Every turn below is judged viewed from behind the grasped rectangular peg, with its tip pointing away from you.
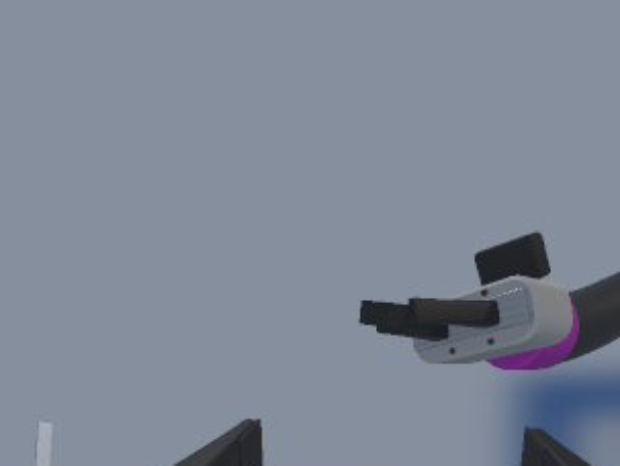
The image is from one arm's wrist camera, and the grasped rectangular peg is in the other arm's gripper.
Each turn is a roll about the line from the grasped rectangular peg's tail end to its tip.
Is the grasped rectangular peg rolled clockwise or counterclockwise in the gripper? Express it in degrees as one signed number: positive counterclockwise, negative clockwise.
+18
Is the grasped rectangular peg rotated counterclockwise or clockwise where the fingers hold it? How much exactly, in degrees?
18 deg counterclockwise
